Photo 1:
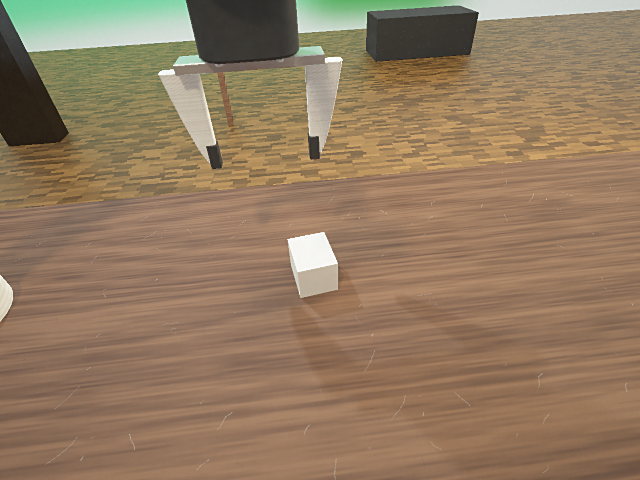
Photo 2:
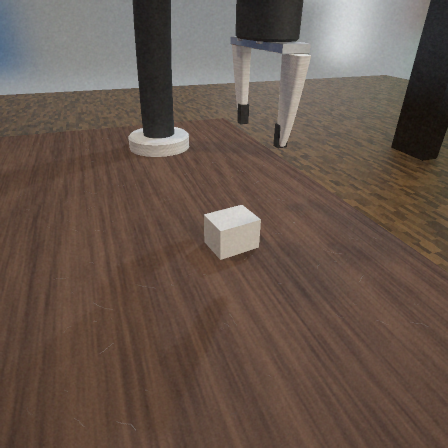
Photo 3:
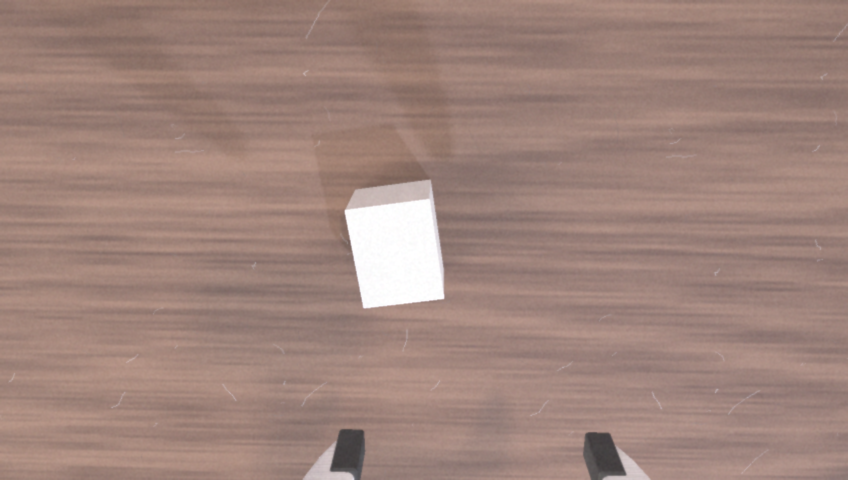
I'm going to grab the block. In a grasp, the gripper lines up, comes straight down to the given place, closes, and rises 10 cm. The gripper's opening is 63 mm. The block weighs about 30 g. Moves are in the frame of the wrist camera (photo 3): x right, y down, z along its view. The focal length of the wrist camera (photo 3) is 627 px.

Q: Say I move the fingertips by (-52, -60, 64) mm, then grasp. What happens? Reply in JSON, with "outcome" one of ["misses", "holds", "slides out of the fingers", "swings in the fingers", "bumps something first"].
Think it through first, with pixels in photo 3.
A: Open fingertips: (246, 236) and (407, 237)
Their height above the table: 10 mm
Way in: a finger hits the block at (422, 243).
Answer: {"outcome": "bumps something first"}
